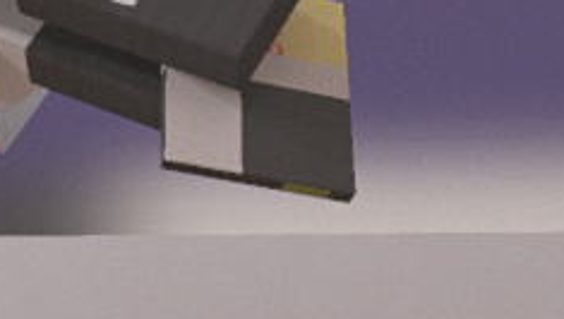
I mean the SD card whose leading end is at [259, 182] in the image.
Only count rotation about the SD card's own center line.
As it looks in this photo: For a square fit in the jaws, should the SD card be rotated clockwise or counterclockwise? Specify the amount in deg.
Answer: counterclockwise, 17 deg
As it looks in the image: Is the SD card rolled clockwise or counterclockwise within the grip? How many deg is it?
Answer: clockwise, 17 deg
